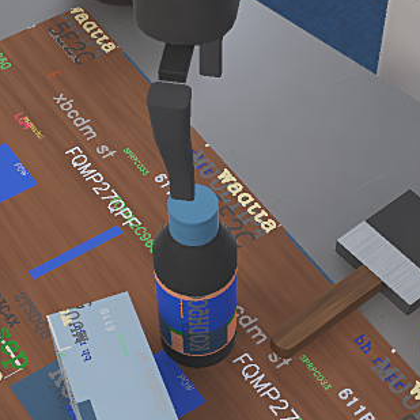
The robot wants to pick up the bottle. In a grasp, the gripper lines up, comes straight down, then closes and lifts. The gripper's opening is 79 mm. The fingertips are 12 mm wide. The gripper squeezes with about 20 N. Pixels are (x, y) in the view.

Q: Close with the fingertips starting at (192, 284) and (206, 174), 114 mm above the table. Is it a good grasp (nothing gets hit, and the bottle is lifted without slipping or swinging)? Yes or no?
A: Yes
